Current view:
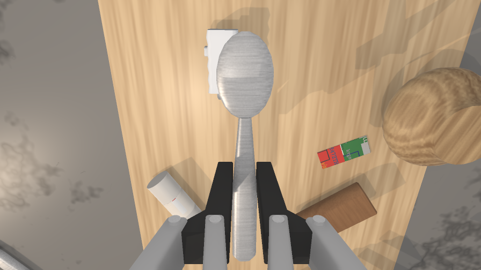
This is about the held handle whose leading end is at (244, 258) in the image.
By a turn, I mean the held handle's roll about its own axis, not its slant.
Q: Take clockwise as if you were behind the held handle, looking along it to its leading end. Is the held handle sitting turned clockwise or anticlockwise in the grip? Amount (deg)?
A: anticlockwise, 4 degrees
